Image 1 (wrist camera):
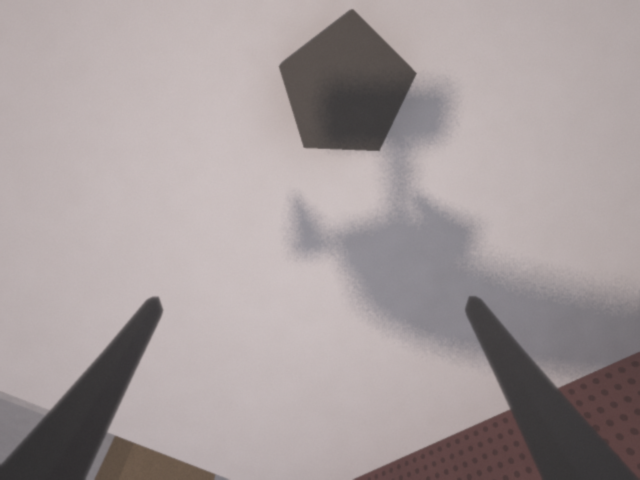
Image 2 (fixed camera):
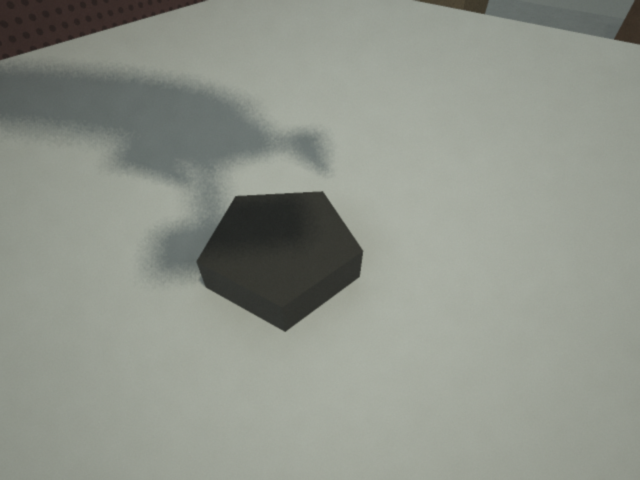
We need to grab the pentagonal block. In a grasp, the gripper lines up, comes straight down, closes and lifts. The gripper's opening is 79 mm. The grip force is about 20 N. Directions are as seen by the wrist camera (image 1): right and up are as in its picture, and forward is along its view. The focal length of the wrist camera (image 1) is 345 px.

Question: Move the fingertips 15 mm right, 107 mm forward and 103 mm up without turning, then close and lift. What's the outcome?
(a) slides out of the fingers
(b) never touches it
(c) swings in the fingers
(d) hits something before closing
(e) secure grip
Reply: e

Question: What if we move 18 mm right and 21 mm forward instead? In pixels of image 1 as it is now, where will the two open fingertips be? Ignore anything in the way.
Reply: (248, 291) and (496, 291)

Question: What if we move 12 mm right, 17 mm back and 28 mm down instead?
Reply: (183, 454) and (558, 450)

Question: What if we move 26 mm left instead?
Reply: (58, 303) and (365, 302)

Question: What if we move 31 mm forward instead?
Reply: (202, 287) and (429, 286)

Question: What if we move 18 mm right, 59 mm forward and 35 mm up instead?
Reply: (265, 195) and (449, 196)

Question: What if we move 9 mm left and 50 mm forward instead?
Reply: (196, 280) and (393, 280)
